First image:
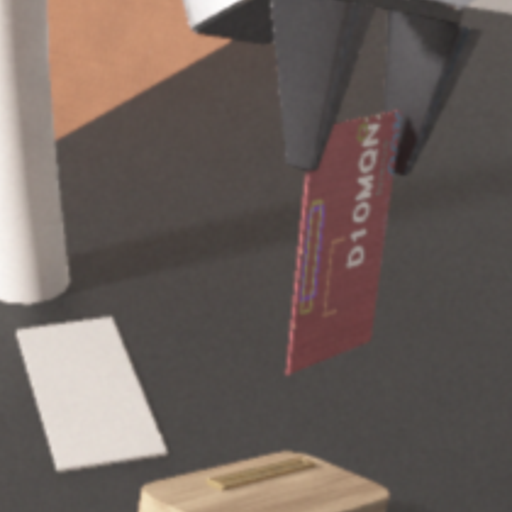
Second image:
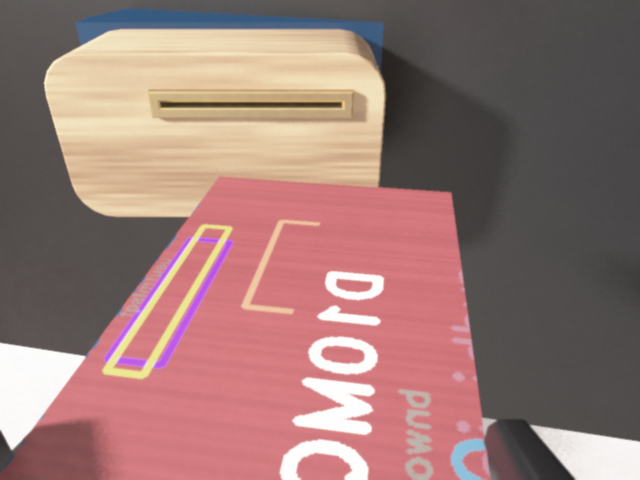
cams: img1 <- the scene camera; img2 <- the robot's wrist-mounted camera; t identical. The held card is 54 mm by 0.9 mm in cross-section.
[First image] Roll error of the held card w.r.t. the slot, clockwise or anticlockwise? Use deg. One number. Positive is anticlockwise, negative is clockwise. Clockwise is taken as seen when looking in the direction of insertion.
0
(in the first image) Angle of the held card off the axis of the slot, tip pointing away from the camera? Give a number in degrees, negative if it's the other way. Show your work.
If it were straight, the held card would be seen about 77° from end-on
It's seen about 69° from end-on
Its rear end leans 77 - 69 = 8° nearer to the camera, so its tip points further from the camera
Answer: 8
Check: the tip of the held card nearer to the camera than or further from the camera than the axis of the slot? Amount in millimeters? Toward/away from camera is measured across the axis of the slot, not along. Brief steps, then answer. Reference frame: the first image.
The first image: tip at (329, 357), slot at (263, 469)
The second image: tip at (331, 185), slot at (251, 105)
Let g be the gap along the axis, d the offset away from the first image's camera, and s the offset to the right in the first image
s ≈ 17.0 mm
In the first image it looks 46.9 mm out along the axis: 0.95 g + 0.31 d - 0.01 s = 46.9
In the second image it looks 9.8 mm out along the axis: 0.33 g - 0.79 d + 0.52 s = 9.8
Solving: g = 44.0 mm, d = 17.1 mm
Answer: 17.1 mm further
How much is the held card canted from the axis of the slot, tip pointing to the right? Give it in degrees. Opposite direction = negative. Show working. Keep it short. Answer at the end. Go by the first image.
Tip at (329, 357)
50 mm back along its center line: (345, 224)
If it were straight, that would be at (356, 222)
The difference has a component of 10.8 px to the left
At about 2.73 px/mm, that's 10.8 / 2.73 = 4.0 mm
Its rear end leans asin(4.0 / 50) = 5° that way, so its tip points to the right
Answer: 5
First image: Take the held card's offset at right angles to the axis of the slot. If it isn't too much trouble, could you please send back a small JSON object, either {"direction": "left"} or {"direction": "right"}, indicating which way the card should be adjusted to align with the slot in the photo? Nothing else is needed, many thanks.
{"direction": "left"}
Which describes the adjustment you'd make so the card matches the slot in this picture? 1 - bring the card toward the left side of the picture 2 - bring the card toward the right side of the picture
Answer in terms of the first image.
1
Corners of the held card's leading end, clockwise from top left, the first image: (288, 373), (366, 341), (368, 342), (290, 373)
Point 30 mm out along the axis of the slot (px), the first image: (277, 394)
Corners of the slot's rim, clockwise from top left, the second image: (160, 102), (341, 102), (340, 108), (162, 108)
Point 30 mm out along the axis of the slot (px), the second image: (237, 142)
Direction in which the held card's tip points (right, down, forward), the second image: [0.15, -0.54, 0.83]
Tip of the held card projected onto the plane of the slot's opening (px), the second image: (328, 121)
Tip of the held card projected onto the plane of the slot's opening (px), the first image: (308, 465)
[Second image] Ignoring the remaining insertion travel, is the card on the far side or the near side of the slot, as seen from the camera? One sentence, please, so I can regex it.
It is on the far side.
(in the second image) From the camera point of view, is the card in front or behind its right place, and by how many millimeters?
Behind, 0.8 mm
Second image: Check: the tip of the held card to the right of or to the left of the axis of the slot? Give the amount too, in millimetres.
23.9 mm right
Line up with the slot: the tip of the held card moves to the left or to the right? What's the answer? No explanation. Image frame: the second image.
Left
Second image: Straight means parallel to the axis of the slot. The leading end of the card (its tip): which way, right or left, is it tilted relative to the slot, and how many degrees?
Right, 9°
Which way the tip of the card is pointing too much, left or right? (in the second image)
It points too much to the right.
